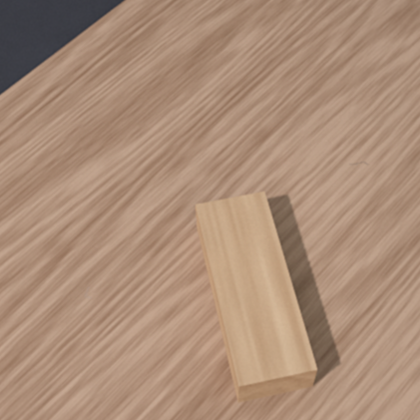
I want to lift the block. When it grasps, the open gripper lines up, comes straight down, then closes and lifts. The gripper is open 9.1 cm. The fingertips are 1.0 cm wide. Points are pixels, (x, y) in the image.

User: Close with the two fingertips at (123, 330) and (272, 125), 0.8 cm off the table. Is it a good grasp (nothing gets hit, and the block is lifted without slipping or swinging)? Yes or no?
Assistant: No
